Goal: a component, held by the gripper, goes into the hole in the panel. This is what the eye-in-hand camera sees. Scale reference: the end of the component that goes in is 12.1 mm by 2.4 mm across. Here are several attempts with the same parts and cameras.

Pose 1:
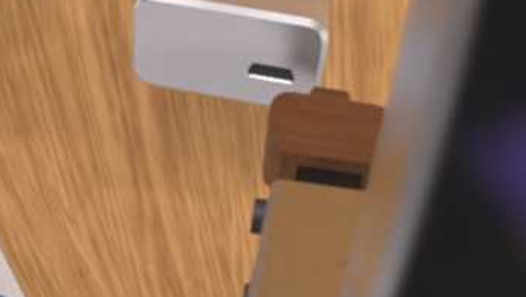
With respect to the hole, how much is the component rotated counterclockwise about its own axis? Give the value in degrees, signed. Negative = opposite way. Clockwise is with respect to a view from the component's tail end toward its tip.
+1
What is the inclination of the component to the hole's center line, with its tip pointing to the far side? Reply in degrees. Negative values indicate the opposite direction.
0

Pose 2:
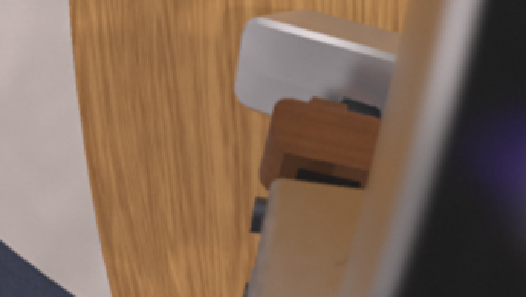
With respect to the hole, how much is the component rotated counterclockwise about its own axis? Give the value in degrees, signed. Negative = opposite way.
-5
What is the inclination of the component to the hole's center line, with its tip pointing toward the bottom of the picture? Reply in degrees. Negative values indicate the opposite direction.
-10
